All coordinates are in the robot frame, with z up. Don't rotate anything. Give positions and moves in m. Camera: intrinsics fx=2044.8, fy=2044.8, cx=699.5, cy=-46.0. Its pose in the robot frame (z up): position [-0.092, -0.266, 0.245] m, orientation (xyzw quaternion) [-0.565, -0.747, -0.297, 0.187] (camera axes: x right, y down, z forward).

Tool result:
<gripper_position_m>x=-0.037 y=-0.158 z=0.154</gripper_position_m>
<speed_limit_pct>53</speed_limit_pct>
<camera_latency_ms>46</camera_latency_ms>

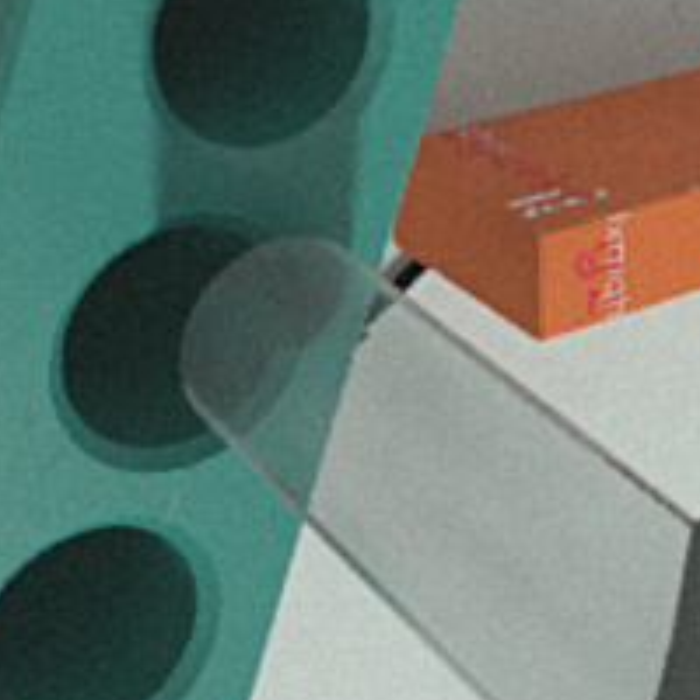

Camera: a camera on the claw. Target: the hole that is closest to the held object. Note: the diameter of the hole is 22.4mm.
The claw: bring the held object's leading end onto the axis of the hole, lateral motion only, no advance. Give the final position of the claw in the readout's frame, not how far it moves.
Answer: x=-0.034 y=-0.165 z=0.154
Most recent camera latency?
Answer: 46 ms
